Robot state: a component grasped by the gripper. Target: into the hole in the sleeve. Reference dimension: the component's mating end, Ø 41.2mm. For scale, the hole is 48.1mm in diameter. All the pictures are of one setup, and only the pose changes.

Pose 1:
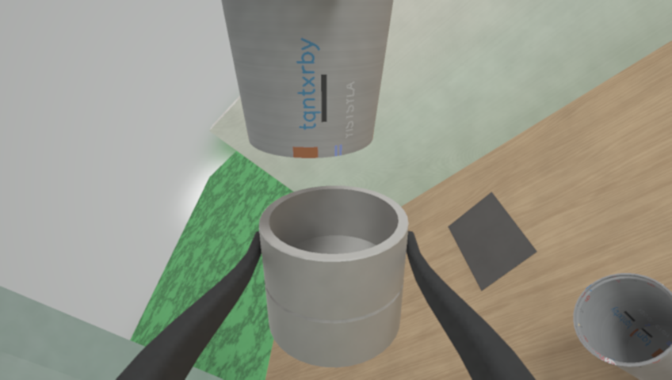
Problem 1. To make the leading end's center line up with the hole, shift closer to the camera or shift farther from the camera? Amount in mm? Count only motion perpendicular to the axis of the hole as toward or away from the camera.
Farther, 1.3 mm

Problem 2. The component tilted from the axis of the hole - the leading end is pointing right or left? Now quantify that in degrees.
Left, 1 degree

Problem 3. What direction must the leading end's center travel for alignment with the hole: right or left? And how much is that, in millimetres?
Right, 7.4 mm

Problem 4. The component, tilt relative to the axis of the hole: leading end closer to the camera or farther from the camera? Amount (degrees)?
Closer, 1 degree
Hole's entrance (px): [334, 216]
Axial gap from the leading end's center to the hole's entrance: 32.1 mm

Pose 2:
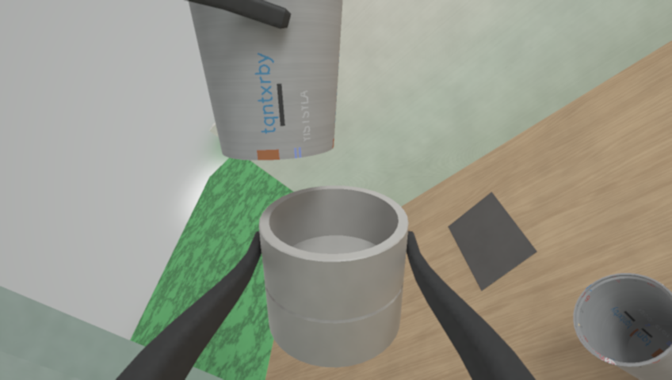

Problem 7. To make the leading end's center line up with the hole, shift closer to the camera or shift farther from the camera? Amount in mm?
Closer, 13.7 mm

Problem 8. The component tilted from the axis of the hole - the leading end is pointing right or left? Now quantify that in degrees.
Right, 1 degree

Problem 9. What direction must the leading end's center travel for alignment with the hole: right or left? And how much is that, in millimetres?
Right, 19.4 mm

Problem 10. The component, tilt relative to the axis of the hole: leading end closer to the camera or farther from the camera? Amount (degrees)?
Closer, 10 degrees
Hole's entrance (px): [334, 216]
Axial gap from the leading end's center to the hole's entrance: 22.7 mm
